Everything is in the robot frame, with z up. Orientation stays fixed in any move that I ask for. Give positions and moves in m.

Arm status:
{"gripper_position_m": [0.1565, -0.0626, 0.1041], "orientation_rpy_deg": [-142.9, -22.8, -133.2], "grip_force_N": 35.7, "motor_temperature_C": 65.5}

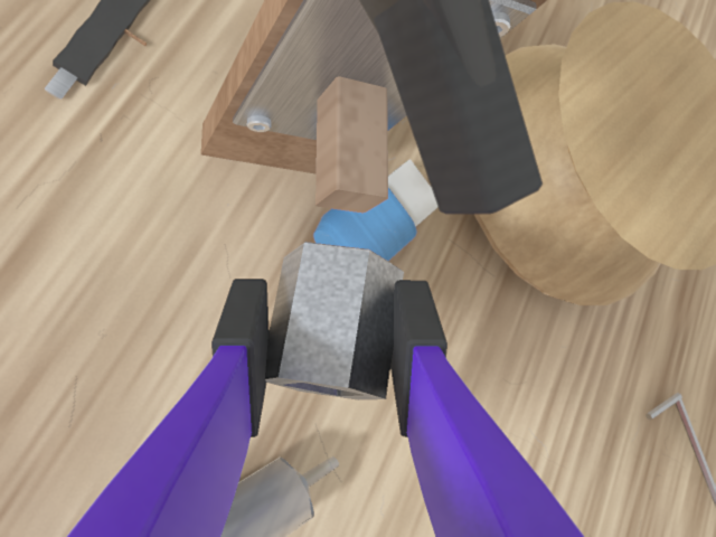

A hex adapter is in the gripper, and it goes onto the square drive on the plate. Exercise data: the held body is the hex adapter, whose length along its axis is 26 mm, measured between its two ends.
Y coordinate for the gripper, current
-0.0626
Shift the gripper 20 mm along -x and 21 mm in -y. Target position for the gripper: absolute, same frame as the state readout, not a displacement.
[0.1365, -0.0836, 0.1041]
